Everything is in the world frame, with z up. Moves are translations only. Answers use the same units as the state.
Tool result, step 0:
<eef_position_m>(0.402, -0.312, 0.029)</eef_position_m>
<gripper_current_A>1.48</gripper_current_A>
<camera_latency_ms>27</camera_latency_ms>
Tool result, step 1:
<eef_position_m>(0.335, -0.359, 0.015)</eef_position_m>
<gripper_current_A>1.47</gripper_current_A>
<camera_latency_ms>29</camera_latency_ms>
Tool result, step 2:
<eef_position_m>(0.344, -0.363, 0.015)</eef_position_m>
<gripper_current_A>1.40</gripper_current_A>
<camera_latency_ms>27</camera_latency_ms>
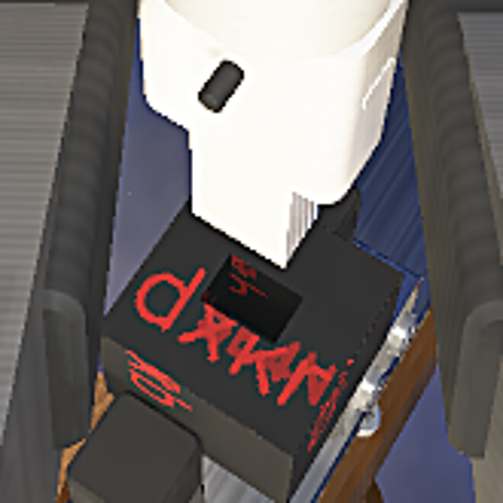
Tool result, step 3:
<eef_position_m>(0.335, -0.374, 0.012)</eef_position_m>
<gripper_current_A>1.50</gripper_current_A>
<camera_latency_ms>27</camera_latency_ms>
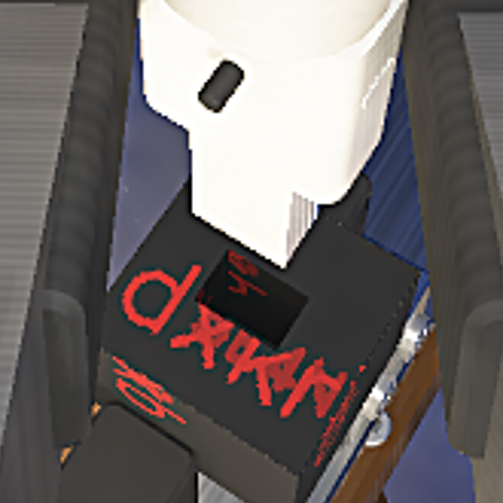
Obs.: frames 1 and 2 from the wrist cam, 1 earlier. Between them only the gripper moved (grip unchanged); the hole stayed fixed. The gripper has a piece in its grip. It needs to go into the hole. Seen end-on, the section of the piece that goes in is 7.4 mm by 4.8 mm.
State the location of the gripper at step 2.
(0.344, -0.363, 0.015)

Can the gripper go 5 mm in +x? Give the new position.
(0.340, -0.374, 0.012)
